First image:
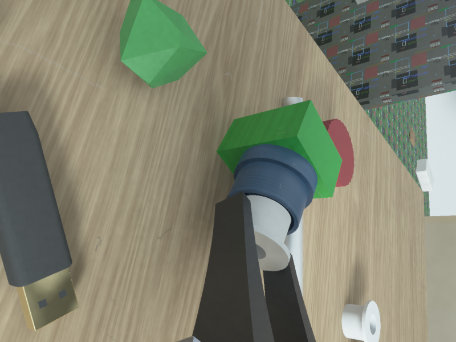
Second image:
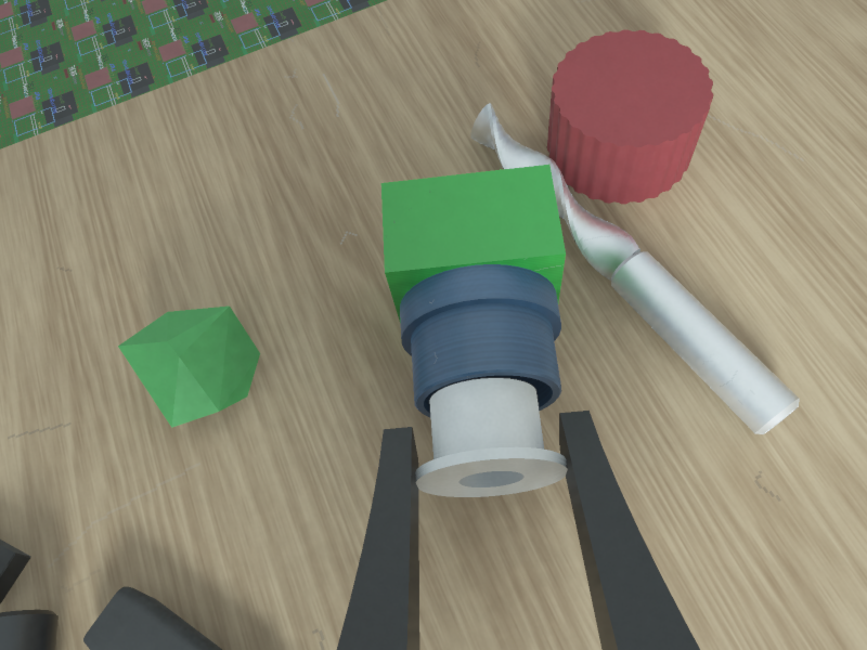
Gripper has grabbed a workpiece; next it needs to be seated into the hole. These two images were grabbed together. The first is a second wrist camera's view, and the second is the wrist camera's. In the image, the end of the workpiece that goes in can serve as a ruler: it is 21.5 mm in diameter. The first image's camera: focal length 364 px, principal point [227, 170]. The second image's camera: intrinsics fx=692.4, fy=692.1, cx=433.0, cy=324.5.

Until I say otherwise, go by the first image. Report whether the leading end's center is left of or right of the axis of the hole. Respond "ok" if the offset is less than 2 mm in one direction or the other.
ok

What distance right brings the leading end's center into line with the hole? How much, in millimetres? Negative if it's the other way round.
-0.7

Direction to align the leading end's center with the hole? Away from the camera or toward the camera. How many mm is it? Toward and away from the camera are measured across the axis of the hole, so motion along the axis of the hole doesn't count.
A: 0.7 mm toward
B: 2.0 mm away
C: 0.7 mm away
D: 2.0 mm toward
B

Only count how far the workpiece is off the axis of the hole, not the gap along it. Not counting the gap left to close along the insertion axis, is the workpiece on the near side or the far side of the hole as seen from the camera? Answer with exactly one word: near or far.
near

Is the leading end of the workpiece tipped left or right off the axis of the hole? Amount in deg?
0°

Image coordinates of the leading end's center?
[263, 213]

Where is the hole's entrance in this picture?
[261, 214]

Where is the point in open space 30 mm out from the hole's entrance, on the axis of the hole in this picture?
[233, 283]

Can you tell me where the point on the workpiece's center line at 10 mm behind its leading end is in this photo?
[255, 234]

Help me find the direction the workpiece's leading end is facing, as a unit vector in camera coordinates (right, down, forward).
[0.37, -0.73, 0.58]

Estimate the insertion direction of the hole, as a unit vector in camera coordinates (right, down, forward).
[0.37, -0.73, 0.58]

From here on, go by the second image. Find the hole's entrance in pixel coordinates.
[487, 400]

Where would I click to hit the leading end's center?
[482, 398]

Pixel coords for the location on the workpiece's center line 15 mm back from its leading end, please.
[490, 471]

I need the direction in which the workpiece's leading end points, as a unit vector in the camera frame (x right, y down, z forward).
[-0.07, -0.89, 0.44]

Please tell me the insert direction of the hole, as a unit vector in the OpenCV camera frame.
[-0.07, -0.89, 0.45]

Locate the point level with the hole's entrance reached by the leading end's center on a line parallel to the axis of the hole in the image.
[482, 397]

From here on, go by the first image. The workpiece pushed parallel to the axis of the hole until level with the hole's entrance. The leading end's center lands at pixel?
[263, 212]

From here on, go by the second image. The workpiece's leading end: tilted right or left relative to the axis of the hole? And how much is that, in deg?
0°
